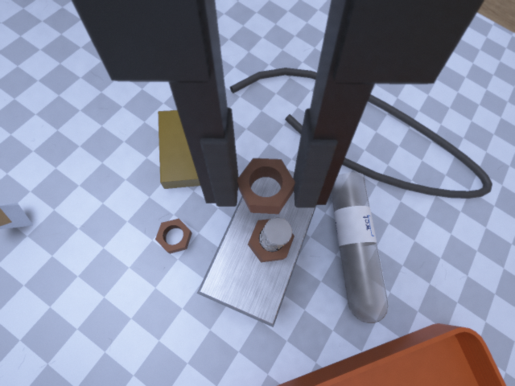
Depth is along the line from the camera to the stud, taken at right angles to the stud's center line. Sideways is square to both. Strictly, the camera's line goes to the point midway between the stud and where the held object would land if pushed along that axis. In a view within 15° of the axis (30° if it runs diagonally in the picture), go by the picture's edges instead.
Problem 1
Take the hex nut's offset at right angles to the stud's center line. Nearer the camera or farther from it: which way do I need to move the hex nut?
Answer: Nearer the camera.
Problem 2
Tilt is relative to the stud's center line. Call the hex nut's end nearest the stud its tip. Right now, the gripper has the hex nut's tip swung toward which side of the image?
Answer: Right
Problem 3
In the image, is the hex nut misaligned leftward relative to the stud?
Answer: Yes
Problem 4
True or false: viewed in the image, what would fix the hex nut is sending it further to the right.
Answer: True
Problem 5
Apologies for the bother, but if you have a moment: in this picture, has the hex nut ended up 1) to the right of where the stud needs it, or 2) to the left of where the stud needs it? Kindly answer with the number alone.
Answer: 2
